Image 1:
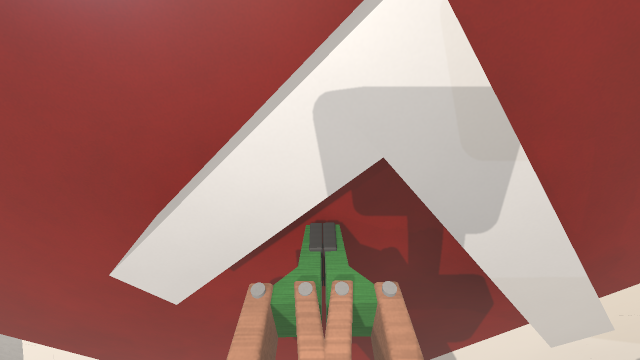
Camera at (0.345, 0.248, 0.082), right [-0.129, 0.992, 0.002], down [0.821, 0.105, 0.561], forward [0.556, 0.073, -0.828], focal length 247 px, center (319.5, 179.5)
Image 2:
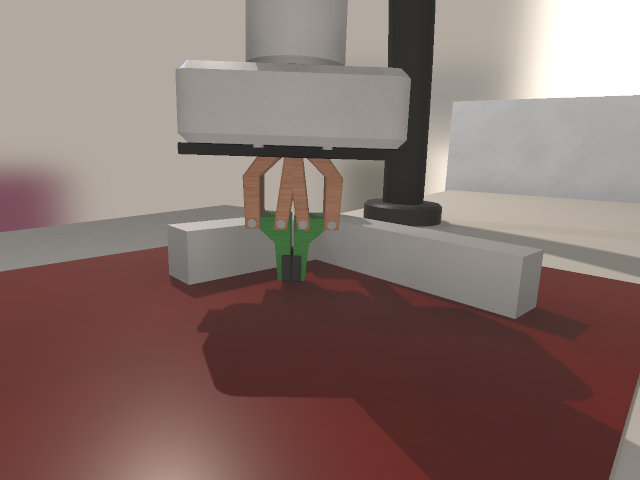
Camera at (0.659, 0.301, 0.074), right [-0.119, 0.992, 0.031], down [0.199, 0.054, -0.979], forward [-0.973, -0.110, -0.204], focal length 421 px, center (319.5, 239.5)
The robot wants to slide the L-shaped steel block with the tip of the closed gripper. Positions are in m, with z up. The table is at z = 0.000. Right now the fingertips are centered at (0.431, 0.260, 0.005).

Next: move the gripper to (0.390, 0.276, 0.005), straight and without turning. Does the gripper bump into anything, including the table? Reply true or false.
true

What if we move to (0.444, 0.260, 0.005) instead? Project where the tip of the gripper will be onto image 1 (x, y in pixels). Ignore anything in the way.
(319, 260)
